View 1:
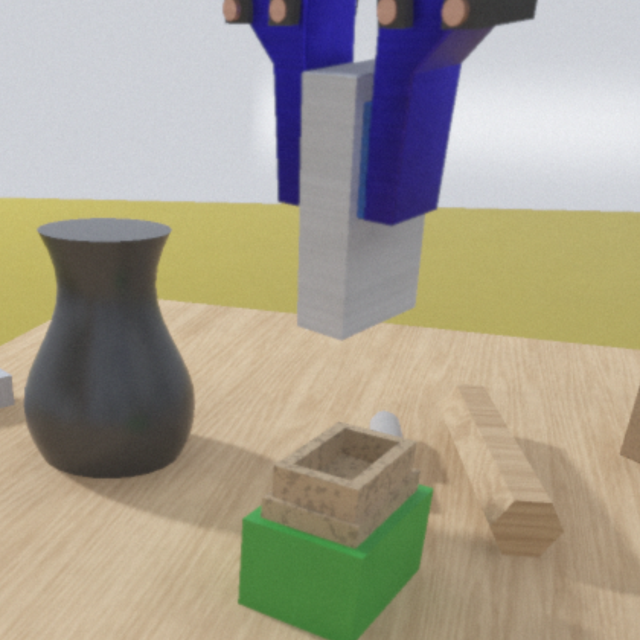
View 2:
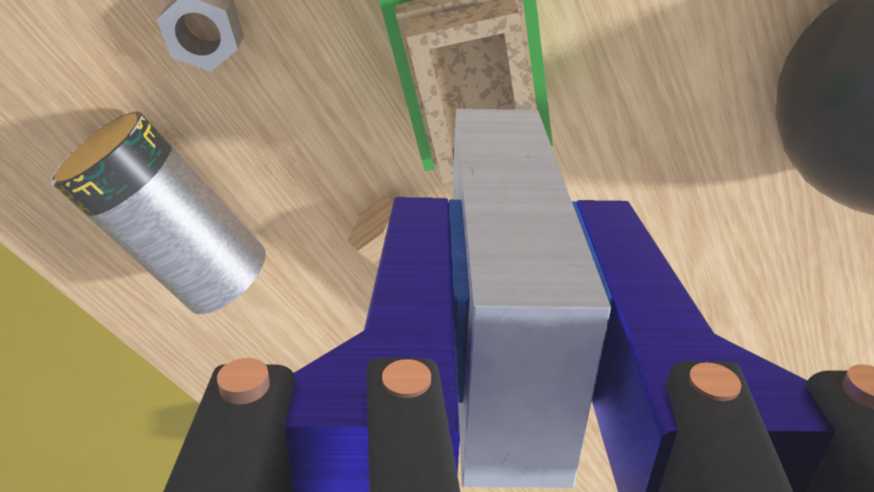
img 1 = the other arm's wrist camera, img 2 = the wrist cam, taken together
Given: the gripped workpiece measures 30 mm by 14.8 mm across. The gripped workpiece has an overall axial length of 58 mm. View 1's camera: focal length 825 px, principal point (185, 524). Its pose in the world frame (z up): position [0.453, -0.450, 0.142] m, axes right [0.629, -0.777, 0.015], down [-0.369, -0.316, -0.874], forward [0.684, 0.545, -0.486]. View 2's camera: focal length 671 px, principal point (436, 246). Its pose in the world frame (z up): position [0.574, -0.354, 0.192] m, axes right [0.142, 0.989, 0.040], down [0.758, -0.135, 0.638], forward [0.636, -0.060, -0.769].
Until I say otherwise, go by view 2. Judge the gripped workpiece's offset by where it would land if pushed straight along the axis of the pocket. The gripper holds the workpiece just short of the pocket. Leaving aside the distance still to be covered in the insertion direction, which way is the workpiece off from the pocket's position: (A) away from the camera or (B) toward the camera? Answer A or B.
B

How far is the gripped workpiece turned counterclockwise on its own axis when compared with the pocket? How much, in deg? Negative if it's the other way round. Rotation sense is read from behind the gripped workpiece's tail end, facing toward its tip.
-13

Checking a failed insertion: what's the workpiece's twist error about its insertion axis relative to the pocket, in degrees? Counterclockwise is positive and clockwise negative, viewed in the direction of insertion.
-13°

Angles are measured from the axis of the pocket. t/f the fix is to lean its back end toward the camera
false

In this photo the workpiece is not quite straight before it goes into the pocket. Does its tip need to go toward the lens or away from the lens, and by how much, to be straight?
Toward the lens, 7°

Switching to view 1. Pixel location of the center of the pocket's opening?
(347, 452)

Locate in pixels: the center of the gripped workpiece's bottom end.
(356, 316)

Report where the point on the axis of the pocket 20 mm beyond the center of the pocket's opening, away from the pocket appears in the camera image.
(355, 387)

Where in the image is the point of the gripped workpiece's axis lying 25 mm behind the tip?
(363, 218)

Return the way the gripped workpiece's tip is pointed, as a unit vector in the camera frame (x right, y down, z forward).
[0.06, 0.82, 0.57]

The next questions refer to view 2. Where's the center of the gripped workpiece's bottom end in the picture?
(491, 183)

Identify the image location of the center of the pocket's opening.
(477, 105)

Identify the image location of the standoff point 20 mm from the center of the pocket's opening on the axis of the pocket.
(485, 148)

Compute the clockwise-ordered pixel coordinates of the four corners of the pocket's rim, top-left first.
(426, 49), (504, 32), (522, 154), (454, 168)

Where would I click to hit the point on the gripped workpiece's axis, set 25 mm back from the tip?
(503, 254)

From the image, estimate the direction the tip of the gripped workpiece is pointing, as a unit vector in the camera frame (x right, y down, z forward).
[-0.01, -0.54, 0.84]

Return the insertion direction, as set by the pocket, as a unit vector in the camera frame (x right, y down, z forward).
[-0.04, -0.64, 0.77]

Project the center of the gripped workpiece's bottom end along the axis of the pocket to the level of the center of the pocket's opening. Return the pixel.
(473, 86)

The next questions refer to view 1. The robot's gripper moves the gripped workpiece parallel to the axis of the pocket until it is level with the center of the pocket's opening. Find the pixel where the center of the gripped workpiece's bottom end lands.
(340, 458)

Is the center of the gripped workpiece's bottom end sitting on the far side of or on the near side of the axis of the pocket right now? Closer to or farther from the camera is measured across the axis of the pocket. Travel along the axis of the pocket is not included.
near side

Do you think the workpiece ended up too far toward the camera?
Yes
